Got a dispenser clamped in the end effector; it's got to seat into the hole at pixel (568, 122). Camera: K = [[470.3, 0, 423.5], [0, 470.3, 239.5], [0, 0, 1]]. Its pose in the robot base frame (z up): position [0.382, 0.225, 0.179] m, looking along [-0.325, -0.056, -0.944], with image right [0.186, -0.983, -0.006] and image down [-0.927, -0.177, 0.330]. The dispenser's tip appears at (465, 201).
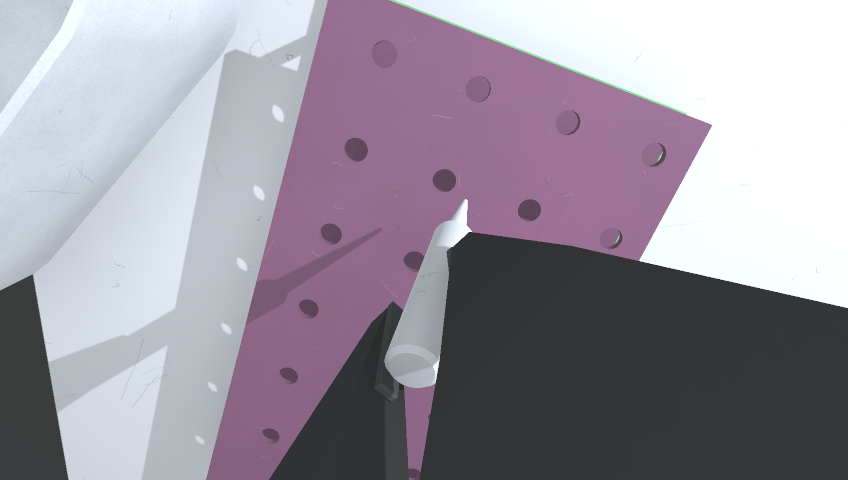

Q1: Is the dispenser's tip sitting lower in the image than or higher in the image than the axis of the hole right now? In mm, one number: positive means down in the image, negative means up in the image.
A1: 20.3
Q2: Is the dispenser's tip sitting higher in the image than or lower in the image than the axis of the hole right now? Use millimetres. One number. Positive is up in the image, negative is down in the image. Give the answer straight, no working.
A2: -20.3
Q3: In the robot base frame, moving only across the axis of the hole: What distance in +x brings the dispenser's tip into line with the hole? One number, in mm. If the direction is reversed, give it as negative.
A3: 26.0
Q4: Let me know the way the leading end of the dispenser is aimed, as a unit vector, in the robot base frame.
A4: [0.24, -0.17, -0.96]
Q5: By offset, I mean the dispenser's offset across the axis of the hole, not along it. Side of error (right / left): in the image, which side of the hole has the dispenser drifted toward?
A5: Left
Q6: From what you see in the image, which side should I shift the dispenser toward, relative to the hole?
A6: The right
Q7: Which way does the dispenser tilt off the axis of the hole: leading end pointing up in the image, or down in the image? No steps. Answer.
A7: up
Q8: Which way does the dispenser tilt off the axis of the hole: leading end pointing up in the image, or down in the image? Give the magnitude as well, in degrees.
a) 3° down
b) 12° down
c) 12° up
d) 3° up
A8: c
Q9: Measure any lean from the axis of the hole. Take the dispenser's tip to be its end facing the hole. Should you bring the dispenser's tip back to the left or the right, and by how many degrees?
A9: The left, 12°
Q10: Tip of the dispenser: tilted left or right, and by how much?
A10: Right by 12°
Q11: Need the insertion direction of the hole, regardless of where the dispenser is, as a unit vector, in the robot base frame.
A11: [0.00, 0.00, -1.00]
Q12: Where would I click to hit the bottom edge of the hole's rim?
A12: (566, 135)
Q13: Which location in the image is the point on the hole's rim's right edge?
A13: (580, 122)
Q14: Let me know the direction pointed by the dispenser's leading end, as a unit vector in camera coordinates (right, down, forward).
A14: [0.21, -0.51, 0.84]
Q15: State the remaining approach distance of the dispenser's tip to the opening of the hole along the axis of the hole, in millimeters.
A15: 17.6 mm
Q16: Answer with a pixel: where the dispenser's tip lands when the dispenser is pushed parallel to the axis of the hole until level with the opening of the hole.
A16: (461, 187)
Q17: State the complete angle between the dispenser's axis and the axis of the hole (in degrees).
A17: 17°
